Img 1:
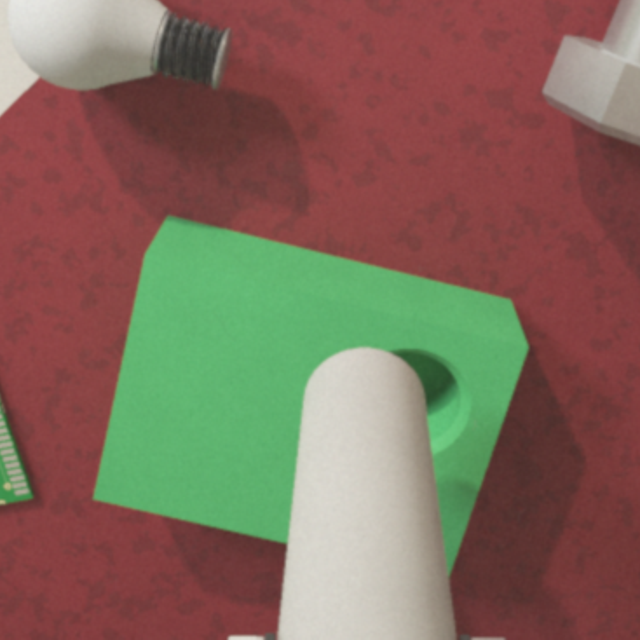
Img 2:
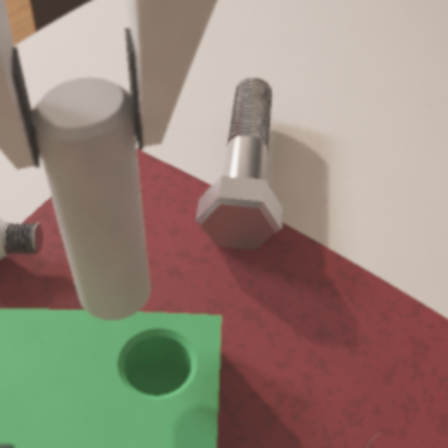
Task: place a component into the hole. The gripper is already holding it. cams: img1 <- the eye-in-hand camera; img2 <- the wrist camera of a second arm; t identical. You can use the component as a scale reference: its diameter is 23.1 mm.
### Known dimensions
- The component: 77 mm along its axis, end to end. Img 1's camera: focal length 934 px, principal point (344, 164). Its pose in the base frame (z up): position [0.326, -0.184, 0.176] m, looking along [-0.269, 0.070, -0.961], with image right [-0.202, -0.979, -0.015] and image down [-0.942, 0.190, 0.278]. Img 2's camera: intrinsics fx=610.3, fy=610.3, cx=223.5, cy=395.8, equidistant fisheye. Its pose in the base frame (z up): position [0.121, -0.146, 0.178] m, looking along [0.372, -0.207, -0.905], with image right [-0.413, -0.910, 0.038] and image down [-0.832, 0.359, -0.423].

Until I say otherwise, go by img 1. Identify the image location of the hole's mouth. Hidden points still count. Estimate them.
(408, 404)
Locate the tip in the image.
(364, 397)
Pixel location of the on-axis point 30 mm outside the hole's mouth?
(416, 487)
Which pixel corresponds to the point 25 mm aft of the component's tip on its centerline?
(365, 474)
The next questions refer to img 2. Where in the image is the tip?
(115, 293)
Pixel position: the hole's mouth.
(157, 362)
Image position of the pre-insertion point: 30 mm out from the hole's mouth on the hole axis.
(151, 315)
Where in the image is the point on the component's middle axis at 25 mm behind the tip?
(105, 244)
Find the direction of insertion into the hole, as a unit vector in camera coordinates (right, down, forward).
[-0.04, 0.42, 0.91]
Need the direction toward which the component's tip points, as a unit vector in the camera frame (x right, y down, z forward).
[-0.04, 0.42, 0.91]
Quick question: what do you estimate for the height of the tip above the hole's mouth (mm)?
23.1
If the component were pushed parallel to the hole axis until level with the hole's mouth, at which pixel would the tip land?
(122, 330)
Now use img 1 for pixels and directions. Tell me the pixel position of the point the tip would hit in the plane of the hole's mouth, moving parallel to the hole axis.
(363, 342)
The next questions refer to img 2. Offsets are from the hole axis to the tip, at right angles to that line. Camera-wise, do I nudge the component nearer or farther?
nearer
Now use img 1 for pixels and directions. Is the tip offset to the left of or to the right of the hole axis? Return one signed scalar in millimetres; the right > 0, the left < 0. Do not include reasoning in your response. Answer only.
-8.9
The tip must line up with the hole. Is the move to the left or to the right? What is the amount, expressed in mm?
8.9 mm right
